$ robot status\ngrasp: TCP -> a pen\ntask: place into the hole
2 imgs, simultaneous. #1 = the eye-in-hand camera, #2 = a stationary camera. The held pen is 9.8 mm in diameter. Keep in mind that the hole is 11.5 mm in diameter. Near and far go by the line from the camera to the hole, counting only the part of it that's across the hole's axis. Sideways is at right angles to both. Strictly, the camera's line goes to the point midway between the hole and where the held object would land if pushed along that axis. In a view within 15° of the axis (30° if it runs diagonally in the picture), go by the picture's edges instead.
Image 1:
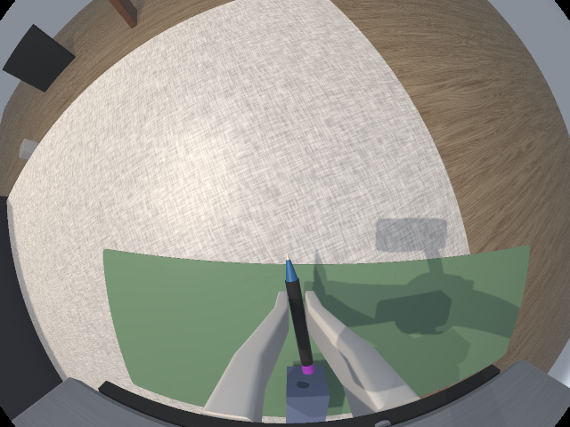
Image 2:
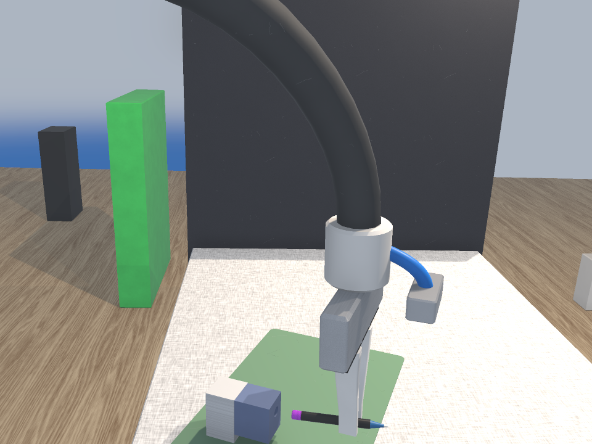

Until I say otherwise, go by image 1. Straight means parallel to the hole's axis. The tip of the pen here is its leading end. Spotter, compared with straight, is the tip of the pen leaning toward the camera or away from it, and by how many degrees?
Away from the camera, 1.9°
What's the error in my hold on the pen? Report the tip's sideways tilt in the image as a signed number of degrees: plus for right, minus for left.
9.9°
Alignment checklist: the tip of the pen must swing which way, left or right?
left
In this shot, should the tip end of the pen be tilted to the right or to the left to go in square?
It should be tilted to the left.
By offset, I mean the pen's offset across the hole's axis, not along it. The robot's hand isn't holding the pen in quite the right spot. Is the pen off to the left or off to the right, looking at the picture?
It's off to the right.
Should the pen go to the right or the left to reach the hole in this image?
The left
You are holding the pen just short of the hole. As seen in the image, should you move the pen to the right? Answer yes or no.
No
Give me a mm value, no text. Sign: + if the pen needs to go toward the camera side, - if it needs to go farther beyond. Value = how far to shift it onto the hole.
-4.0
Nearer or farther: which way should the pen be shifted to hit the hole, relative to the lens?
Farther
